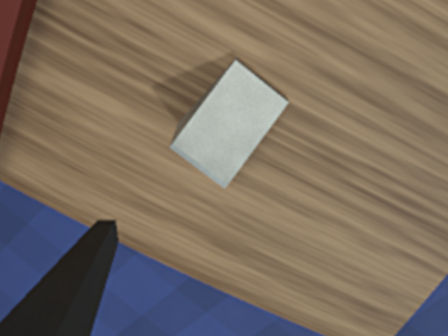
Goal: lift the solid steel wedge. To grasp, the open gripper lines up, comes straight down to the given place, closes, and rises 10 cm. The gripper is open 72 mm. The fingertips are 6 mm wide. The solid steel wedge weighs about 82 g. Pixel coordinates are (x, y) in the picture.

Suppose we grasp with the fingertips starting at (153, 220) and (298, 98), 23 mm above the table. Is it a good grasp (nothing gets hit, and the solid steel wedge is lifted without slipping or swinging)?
No
